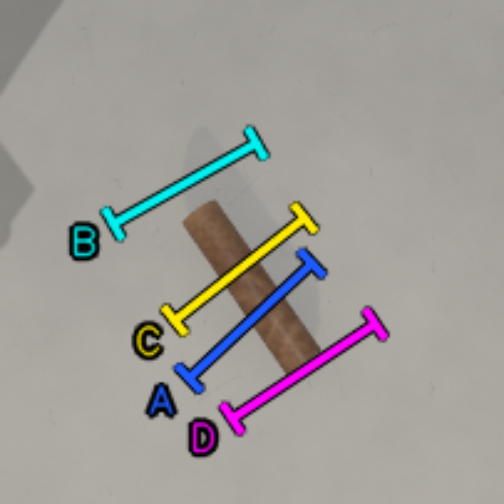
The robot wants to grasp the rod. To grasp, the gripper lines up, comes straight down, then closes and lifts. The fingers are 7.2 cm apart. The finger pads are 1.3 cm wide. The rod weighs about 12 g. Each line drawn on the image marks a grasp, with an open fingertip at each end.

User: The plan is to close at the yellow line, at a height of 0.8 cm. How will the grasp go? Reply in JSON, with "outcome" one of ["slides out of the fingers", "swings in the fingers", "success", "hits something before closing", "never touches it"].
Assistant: {"outcome": "success"}
